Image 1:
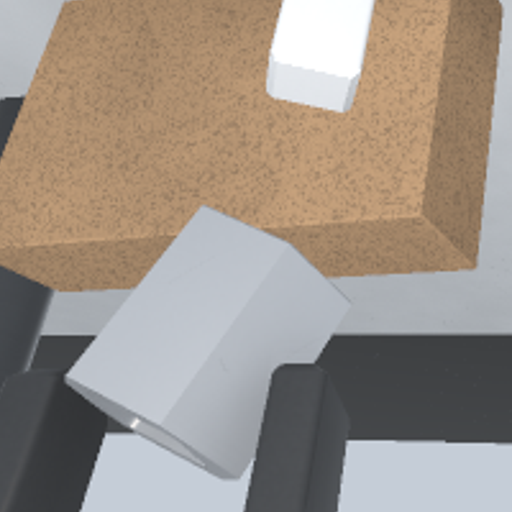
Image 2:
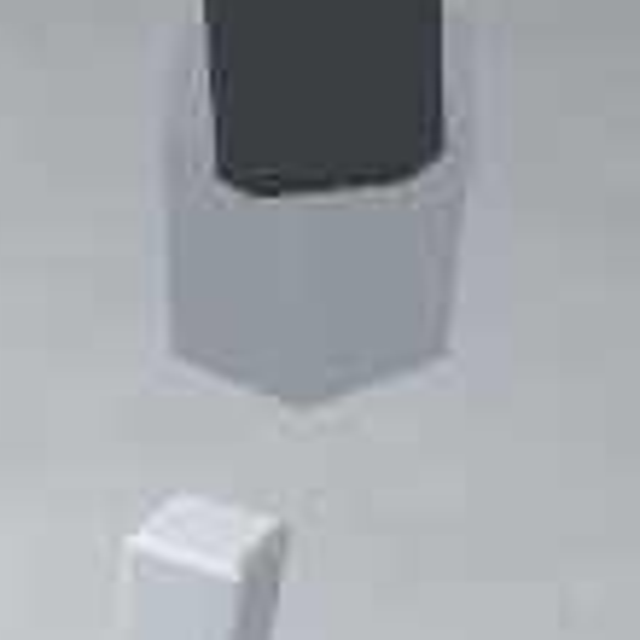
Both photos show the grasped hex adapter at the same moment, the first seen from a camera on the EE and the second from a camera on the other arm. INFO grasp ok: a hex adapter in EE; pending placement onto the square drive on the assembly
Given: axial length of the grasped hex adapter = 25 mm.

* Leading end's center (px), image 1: (269, 264)
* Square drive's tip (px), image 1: (310, 88)
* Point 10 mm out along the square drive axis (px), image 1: (297, 148)
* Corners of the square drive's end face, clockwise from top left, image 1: (275, 60), (352, 77), (342, 113), (271, 97)
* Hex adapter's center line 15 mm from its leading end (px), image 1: (202, 359)
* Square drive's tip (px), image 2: (210, 526)
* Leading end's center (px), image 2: (309, 306)
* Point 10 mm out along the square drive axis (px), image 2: (223, 437)
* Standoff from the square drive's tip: 25.2 mm
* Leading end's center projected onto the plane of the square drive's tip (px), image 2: (268, 546)
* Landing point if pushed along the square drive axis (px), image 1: (304, 108)

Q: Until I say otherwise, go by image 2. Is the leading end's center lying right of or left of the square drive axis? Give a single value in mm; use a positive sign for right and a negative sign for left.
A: 5.8

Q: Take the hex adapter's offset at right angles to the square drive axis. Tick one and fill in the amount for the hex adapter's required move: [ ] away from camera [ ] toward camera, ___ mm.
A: Away from camera, 2.3 mm

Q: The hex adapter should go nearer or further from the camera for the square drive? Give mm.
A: Further, 2.3 mm.

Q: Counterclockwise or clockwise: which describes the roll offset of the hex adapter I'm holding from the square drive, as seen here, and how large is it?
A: Counterclockwise, 21°.

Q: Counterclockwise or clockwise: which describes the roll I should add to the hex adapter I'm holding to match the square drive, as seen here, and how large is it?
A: Clockwise, 21°.

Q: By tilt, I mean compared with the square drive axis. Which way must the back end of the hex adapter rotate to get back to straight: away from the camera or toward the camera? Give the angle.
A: Away from the camera, 22°

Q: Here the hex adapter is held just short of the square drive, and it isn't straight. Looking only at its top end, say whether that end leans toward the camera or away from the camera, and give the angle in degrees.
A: Toward the camera, 22°

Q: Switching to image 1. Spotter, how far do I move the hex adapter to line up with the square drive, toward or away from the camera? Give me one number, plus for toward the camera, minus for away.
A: +6.2 mm

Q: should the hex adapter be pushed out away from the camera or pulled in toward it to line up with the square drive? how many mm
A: pulled in toward the camera, 6.2 mm
